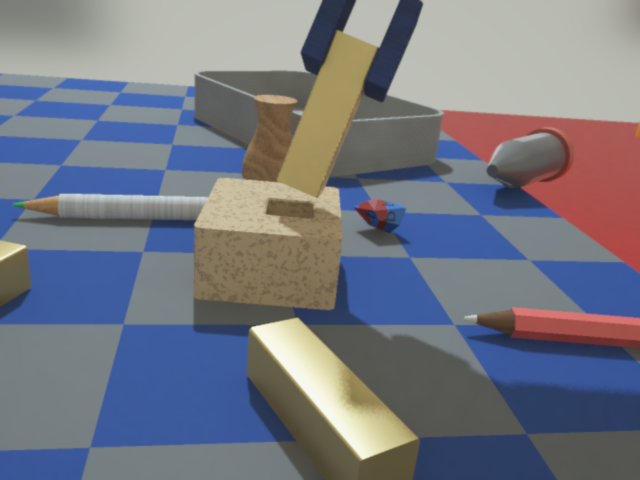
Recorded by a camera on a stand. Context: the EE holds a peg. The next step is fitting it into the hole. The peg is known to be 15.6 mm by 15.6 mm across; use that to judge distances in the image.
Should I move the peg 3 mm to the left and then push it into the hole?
No. Tilt the peg's rear end 17° to the left and 9° nearer to the camera, pivoting on its tip. Turn it 10° anticlockwise, as seen from its rear end. Then make that move, and guide it straight in.
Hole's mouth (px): [290, 207]
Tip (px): [299, 187]
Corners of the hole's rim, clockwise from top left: [268, 198], [313, 202], [313, 218], [265, 214]
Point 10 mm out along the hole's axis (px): [292, 181]
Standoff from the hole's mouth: 8 mm
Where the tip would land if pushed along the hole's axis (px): [298, 208]
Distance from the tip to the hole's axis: 3 mm
